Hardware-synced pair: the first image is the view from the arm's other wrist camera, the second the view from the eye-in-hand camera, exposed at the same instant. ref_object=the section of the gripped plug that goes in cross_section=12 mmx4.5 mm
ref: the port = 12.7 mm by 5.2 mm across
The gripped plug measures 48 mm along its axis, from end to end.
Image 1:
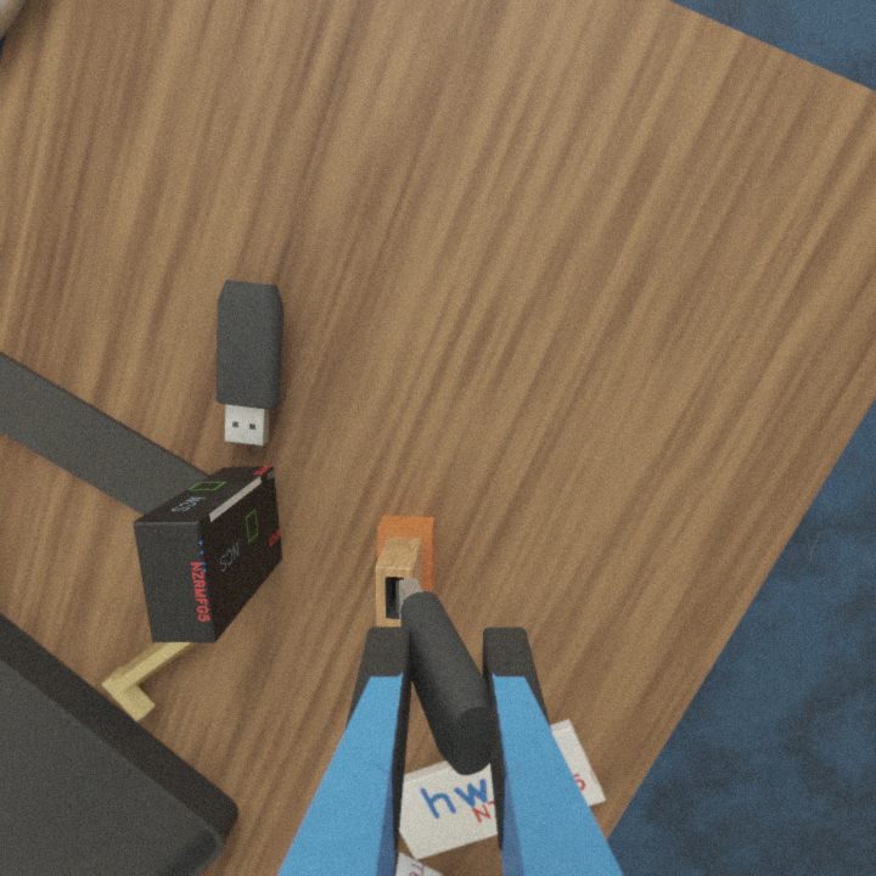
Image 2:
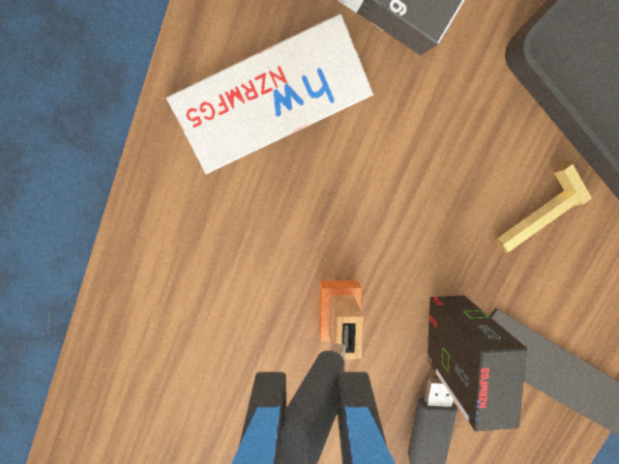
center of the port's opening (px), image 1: (394, 598)
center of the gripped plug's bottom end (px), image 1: (407, 599)
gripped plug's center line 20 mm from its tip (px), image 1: (429, 646)
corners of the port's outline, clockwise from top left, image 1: (385, 576), (404, 577), (404, 619), (385, 618)
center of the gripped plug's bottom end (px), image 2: (339, 358)
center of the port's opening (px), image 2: (348, 338)
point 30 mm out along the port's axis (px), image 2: (364, 386)
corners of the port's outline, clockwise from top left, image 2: (342, 322), (356, 322), (354, 353), (341, 353)
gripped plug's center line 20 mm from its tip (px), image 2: (324, 389)
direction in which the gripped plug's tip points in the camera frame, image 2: [0.30, -0.17, 0.94]
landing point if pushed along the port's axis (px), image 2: (336, 348)
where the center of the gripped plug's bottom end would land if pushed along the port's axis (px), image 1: (411, 585)
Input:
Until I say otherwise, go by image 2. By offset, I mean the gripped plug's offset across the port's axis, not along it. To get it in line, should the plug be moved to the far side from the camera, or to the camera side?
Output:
To the camera side, 3 mm.
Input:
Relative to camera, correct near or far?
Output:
Near
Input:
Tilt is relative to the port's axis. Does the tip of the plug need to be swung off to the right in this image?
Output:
No.
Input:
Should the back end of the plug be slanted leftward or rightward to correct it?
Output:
It should be slanted rightward.
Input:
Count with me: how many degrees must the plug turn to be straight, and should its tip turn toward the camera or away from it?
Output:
8.5 degrees, toward the camera.
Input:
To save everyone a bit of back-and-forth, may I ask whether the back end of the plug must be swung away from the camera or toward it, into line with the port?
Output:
Away
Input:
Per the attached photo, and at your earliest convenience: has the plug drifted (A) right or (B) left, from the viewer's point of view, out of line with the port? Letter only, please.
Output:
B
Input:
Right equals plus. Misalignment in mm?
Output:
-6 mm
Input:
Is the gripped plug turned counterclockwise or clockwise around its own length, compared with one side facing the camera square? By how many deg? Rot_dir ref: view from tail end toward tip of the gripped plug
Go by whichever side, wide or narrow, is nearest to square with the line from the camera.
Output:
22.2 deg counterclockwise
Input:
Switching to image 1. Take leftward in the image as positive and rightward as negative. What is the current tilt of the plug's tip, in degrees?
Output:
21.2°
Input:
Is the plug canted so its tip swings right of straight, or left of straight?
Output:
Left
